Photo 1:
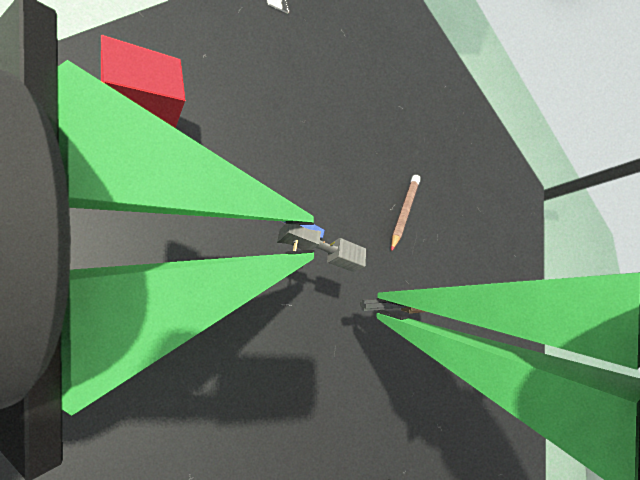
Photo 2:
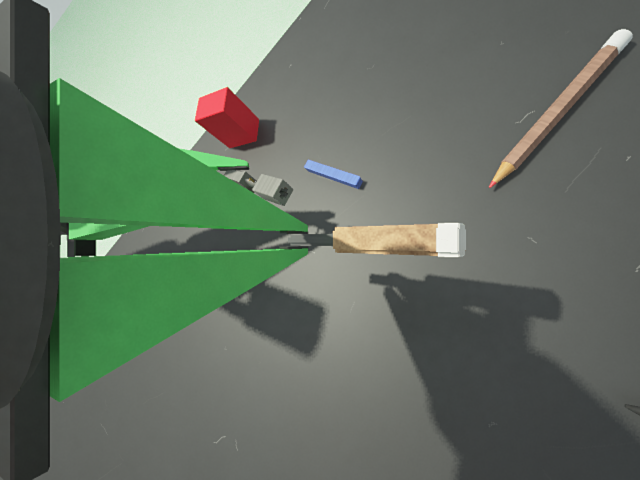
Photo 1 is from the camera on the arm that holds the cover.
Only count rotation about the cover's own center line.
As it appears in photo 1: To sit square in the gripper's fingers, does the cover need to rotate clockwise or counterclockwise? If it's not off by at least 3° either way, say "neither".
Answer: clockwise
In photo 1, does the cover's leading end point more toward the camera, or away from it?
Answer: away
